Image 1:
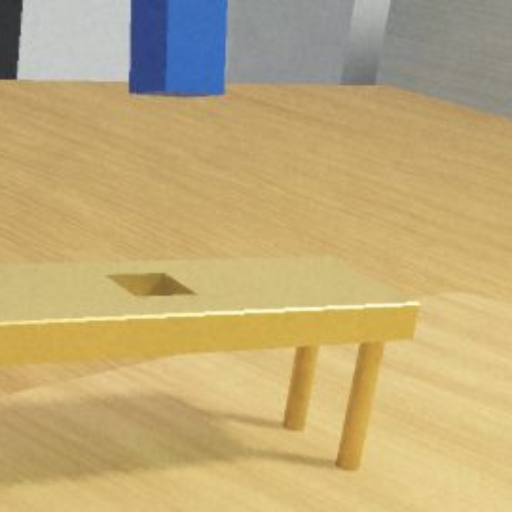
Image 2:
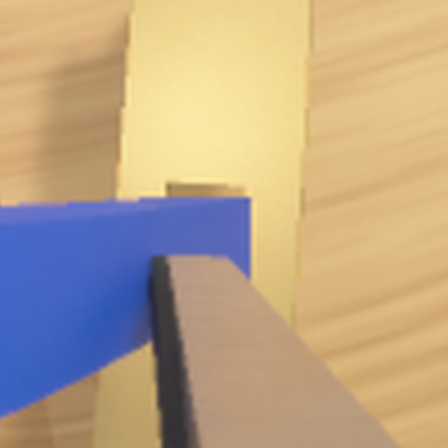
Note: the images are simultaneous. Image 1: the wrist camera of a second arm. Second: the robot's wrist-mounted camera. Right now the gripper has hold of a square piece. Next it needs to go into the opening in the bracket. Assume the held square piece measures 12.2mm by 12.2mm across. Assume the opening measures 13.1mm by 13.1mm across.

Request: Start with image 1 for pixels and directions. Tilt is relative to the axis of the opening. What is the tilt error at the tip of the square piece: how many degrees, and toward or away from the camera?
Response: 12° toward the camera
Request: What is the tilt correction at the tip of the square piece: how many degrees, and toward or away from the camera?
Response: 12° away from the camera
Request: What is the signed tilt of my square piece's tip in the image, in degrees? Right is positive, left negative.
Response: 6°
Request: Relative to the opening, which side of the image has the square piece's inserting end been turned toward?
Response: Right
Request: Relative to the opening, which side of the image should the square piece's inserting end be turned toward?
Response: Left
